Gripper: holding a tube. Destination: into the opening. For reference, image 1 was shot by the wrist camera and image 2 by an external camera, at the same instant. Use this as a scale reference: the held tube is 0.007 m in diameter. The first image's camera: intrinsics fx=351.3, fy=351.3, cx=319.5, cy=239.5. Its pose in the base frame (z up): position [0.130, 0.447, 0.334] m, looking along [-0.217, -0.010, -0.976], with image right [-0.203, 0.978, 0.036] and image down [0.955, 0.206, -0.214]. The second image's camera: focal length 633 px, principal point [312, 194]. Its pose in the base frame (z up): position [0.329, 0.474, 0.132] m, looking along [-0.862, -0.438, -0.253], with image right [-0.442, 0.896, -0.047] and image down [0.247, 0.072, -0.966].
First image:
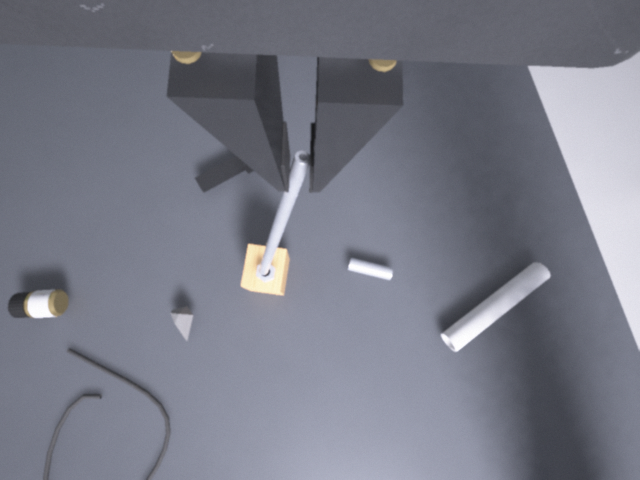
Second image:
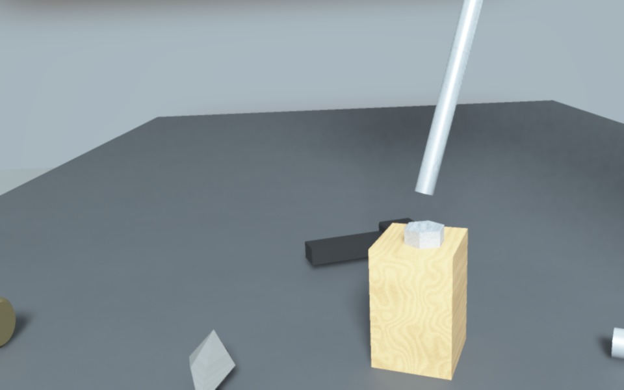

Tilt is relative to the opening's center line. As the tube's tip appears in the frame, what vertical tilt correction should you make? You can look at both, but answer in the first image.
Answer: Tip tilted up
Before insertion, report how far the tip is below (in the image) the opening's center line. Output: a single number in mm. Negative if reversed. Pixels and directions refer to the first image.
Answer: +0.8
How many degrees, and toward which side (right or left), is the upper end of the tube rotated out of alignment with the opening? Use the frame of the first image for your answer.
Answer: 13° to the right
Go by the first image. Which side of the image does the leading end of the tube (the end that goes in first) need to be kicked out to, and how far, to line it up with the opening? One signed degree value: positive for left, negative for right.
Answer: -13°
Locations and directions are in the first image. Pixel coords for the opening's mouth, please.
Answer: [265, 271]
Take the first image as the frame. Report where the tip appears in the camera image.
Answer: [263, 270]
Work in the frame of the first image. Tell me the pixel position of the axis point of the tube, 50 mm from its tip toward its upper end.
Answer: [272, 243]
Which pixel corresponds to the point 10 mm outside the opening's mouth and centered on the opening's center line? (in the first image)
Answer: [263, 270]
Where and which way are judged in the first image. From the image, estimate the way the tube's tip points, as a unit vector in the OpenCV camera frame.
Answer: [-0.26, 0.42, 0.87]
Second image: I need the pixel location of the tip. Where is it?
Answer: [423, 193]
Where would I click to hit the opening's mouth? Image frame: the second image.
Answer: [424, 226]
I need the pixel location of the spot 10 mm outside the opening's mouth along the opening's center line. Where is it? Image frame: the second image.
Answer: [424, 201]
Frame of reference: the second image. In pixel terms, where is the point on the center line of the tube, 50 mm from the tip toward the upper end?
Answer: [457, 62]
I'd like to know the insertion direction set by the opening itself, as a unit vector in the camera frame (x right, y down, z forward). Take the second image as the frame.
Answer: [0.05, 0.97, 0.25]
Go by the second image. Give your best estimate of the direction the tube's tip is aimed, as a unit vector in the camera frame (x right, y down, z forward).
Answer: [-0.23, 0.97, 0.09]
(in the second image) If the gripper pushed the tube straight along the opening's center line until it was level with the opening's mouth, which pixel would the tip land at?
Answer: [423, 227]
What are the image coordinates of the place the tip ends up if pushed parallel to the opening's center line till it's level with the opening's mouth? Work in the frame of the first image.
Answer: [265, 272]
